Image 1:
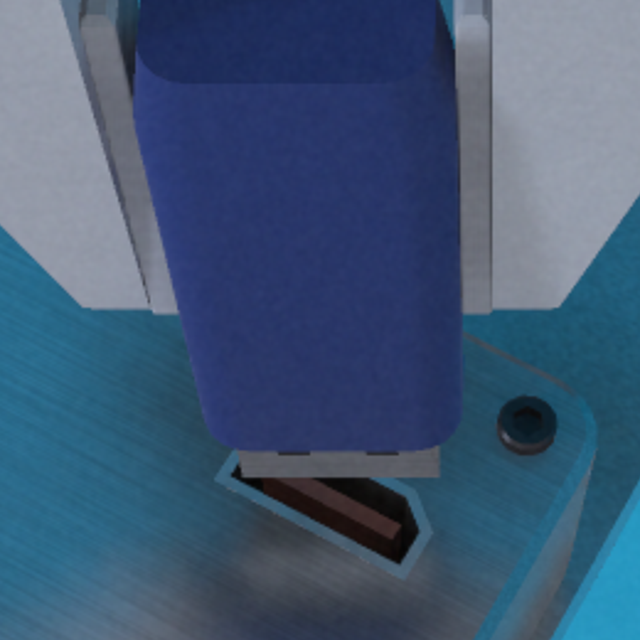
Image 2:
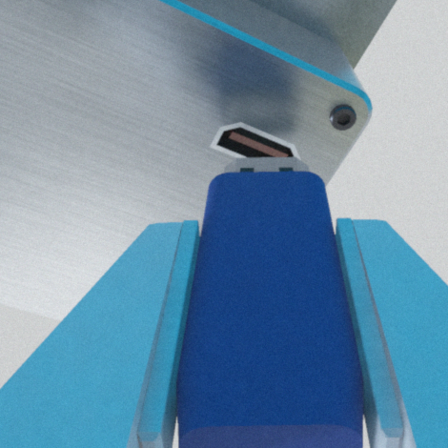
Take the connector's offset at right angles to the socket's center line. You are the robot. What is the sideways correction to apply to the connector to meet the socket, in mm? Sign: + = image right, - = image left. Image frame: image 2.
-0.8 mm

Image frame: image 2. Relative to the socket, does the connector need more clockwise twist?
Yes.

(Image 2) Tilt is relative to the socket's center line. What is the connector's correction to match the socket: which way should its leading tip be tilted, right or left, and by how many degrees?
Left, 3 degrees

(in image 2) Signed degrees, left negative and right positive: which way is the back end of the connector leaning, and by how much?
-3°

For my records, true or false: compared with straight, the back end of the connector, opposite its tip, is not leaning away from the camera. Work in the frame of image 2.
True
